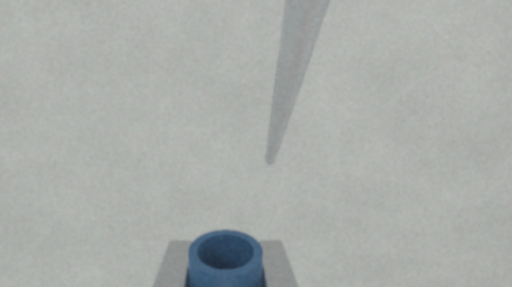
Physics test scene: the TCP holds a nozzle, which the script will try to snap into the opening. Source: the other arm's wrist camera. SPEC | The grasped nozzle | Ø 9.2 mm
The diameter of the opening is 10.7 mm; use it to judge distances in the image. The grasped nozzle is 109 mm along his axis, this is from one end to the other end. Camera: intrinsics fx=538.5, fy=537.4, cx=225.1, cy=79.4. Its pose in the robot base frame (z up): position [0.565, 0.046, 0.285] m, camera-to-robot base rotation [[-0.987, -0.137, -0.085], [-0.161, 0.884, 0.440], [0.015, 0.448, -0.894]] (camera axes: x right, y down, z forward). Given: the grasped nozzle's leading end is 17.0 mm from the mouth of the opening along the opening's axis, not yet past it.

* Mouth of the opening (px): [225, 251]
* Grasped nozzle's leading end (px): [269, 161]
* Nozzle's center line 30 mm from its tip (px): [302, 21]
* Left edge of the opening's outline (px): [197, 250]
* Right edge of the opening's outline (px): [254, 252]
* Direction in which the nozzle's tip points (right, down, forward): [-0.11, 0.79, 0.60]
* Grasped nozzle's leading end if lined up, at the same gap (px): [225, 170]
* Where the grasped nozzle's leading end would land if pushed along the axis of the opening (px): [267, 239]
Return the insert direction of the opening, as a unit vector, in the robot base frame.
[-0.16, 0.98, 0.14]
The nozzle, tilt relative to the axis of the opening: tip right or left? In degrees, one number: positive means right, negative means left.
-7
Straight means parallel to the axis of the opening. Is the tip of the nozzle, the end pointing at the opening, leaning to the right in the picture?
No
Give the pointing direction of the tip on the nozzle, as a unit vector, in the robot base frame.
[-0.05, 0.98, -0.18]
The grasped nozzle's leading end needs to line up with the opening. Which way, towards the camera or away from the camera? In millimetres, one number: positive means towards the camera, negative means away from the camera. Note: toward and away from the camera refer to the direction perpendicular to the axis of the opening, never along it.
4
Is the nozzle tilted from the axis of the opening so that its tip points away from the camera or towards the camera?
Away
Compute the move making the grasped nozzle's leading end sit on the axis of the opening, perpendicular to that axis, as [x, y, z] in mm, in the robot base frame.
[8.2, 0.8, 3.4]
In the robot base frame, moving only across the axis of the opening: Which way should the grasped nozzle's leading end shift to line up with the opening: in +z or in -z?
+z
